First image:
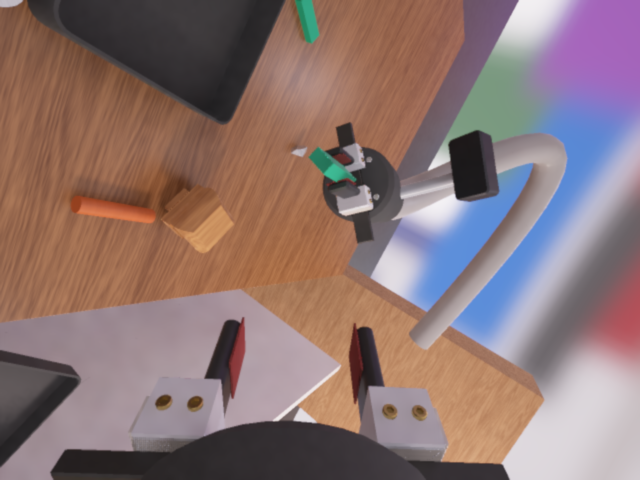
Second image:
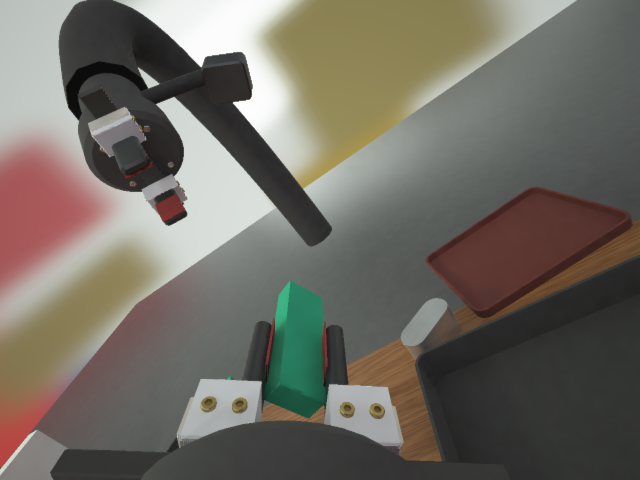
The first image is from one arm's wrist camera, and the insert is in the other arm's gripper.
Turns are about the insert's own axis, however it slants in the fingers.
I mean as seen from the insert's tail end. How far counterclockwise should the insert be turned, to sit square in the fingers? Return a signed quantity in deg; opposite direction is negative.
30.6
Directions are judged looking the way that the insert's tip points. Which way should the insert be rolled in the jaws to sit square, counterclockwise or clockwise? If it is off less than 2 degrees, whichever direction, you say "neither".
Counterclockwise
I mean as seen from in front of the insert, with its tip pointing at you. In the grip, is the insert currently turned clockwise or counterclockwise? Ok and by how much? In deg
30.6 degrees counterclockwise
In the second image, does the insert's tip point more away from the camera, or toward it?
Away
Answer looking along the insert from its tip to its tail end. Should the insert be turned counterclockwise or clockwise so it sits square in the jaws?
Clockwise
